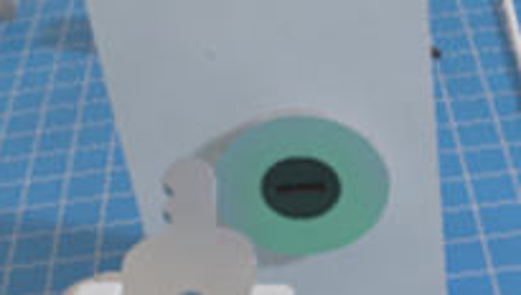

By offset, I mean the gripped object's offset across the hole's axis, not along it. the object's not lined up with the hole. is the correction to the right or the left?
to the right

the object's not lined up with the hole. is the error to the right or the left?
to the left

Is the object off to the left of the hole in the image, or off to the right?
It's off to the left.

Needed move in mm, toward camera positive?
-12.7 mm

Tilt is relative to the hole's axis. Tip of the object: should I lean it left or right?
Right.

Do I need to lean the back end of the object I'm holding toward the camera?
No.

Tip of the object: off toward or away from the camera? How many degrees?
Away, 2°
